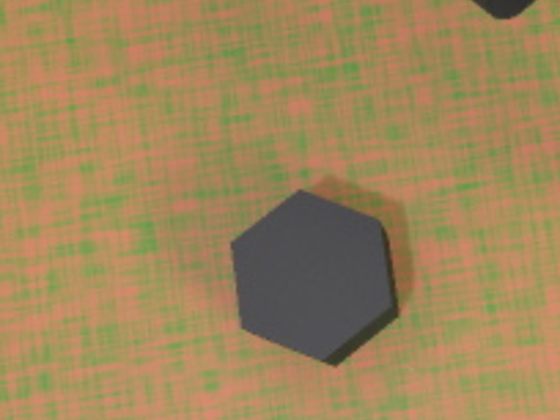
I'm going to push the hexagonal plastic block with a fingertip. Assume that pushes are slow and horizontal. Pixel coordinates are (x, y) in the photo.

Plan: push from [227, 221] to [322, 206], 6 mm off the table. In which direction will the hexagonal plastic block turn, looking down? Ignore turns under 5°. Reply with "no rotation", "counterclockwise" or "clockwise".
clockwise
